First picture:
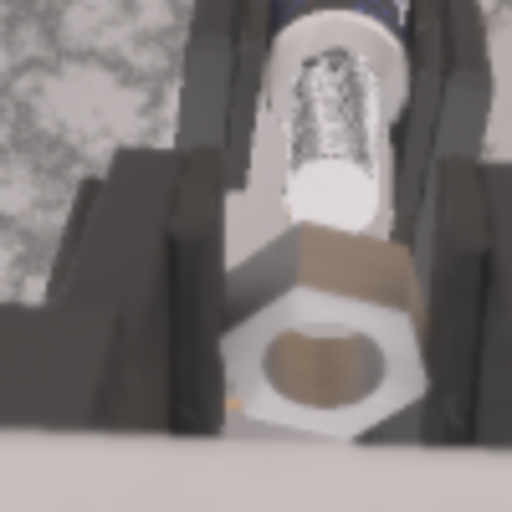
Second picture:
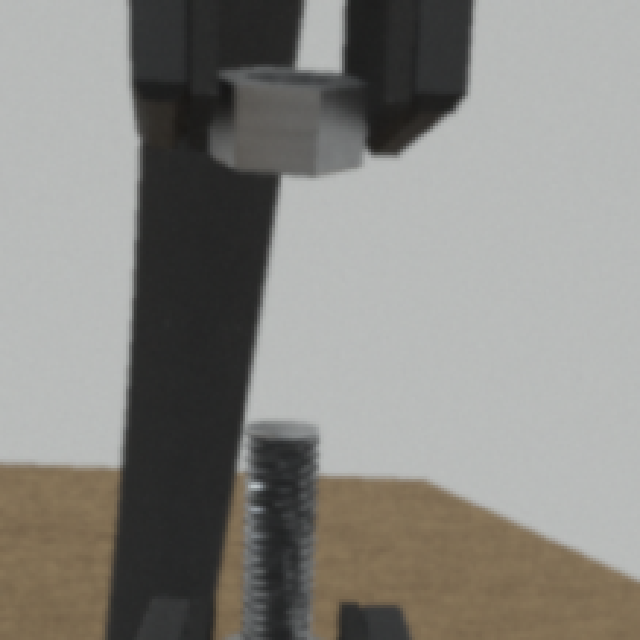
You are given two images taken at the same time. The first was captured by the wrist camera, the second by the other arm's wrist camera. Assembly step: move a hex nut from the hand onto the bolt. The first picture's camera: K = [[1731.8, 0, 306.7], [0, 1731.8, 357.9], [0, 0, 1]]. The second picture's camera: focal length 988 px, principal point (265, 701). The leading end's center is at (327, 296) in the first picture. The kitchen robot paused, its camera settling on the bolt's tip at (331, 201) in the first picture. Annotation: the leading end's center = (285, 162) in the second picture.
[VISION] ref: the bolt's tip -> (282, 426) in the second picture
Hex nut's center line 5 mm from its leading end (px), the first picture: (325, 347)
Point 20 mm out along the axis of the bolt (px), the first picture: (326, 326)
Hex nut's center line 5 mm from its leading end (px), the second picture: (288, 101)
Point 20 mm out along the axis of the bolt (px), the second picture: (290, 205)
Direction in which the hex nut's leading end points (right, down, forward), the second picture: [-0.04, 0.78, 0.62]
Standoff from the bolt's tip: 24 mm
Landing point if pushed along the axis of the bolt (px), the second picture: (277, 418)
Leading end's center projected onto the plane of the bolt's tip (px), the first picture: (333, 149)
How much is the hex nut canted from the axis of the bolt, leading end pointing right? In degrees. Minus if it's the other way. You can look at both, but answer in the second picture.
-1
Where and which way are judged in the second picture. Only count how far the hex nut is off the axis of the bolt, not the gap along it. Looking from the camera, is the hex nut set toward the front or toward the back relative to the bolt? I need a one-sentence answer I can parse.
It is set toward the back.
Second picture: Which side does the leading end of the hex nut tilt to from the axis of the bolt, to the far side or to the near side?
Far side
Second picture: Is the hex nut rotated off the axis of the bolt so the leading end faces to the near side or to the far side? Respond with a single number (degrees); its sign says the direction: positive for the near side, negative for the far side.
-13
